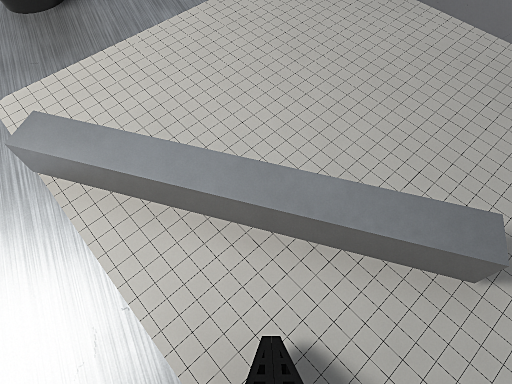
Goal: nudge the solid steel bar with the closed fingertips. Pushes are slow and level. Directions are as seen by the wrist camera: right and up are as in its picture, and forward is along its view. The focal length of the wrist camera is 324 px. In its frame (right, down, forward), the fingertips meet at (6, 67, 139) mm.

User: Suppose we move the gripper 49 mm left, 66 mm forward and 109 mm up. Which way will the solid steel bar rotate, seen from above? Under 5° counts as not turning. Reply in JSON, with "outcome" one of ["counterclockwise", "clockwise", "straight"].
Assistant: {"outcome": "clockwise"}

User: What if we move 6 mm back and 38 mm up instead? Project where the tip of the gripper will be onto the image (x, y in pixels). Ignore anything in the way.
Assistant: (271, 262)

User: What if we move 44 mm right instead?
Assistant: (372, 347)
